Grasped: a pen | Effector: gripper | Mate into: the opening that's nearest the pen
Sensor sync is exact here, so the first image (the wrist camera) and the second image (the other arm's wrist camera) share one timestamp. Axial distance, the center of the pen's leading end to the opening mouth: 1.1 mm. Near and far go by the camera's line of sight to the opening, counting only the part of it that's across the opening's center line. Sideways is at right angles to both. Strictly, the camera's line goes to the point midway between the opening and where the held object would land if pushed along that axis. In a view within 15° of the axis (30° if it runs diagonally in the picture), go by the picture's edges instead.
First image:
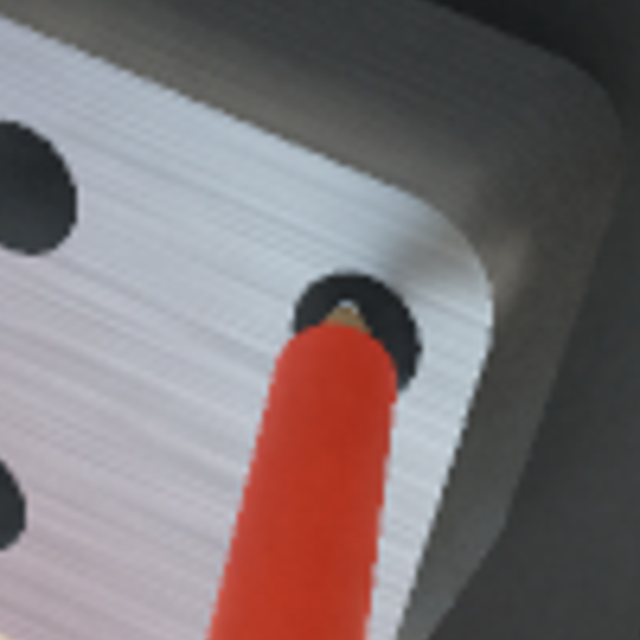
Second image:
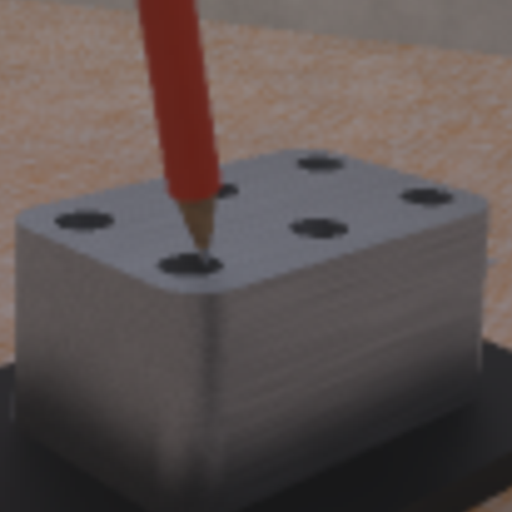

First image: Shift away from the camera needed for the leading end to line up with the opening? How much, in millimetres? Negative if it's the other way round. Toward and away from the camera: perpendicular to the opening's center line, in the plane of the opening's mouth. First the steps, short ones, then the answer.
The first image: leading end at (349, 306), opening at (356, 338)
The second image: leading end at (206, 263), opening at (190, 265)
Let g be the gap along the axis, d the offset away from the first image's camera, and s the offset to the right in the first image
s ≈ -2.6 mm
In the first image it looks -1.7 mm out along the axis: 0.52 g + 0.85 d + 0.01 s = -1.7
In the second image it looks 0.4 mm out along the axis: 0.94 g + 0.33 d - 0.08 s = 0.4
Solving: g = 1.1 mm, d = -2.7 mm
So: 2.7

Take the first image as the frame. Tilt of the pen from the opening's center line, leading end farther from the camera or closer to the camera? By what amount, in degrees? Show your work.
Leading end at (349, 306)
50 mm back along its center line: (304, 547)
If it were straight, that would be at (109, 543)
The difference has a component of 114.8 px closer to the camera
At about 10.32 px/mm, that's 114.8 / 10.32 = 11.1 mm
Its tail end leans asin(11.1 / 50) = 13° that way, so its leading end points farther from the camera
So: farther, 13°

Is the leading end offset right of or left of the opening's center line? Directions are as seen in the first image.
left

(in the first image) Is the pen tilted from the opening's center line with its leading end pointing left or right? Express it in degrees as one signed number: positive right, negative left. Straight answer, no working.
-12
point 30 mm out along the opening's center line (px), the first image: (228, 470)
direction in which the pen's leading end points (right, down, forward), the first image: [0.00, -0.57, 0.82]
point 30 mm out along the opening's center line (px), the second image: (194, 122)
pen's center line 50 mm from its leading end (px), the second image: (173, 45)
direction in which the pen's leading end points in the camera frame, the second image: [0.08, 0.91, 0.40]
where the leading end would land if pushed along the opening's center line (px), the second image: (206, 268)
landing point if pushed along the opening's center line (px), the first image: (353, 301)
